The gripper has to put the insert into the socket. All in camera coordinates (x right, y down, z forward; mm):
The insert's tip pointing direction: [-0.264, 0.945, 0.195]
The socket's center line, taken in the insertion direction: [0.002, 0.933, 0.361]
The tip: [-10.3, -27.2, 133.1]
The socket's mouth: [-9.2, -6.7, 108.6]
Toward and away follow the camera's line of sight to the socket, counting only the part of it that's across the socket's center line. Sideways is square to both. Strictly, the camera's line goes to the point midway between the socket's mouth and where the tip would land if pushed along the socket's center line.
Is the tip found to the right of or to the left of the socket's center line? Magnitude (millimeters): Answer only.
1 mm right
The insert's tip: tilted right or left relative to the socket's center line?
Left
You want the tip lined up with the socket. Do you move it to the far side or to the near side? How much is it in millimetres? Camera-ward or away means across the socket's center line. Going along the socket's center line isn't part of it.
30 mm to the near side
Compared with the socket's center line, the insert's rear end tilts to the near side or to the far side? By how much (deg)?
8.2 degrees to the far side
